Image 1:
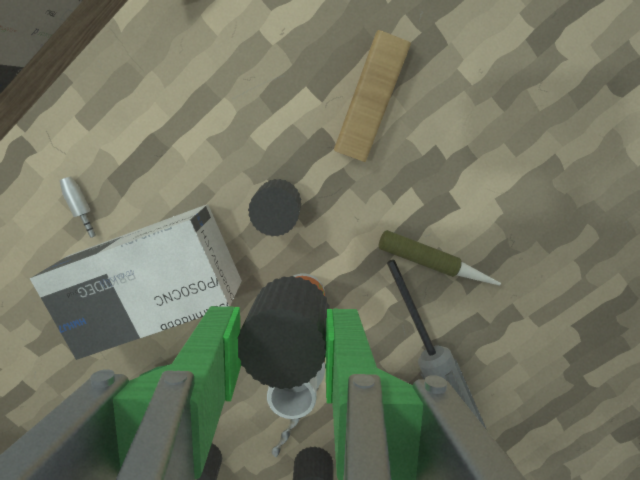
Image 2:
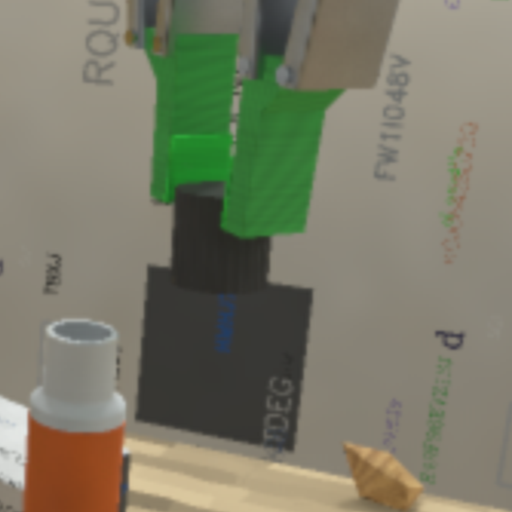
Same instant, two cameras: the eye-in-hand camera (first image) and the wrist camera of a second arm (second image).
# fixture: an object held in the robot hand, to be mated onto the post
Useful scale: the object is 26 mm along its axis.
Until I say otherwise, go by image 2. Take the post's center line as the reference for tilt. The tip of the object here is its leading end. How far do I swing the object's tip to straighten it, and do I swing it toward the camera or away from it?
2.6°, away from the camera
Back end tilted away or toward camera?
away
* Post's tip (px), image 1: (291, 398)
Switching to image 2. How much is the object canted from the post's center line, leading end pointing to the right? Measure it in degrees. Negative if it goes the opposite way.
1.9
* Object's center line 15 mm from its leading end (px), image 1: (285, 332)
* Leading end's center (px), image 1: (291, 311)
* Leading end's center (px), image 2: (218, 282)
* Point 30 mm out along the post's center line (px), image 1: (285, 453)
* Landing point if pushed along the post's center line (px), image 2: (214, 317)
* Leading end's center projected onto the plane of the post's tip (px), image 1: (293, 300)
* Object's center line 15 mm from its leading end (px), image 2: (221, 228)
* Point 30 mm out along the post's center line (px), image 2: (89, 221)
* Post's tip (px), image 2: (82, 331)
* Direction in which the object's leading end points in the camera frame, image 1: [0.07, -0.28, 0.96]
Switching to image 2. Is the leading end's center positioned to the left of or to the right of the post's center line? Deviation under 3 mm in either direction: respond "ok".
Right
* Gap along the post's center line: 10.0 mm
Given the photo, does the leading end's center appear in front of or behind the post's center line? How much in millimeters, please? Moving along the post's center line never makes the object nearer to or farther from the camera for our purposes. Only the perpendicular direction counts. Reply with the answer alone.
21.9 mm behind
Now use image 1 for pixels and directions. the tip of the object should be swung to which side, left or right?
left
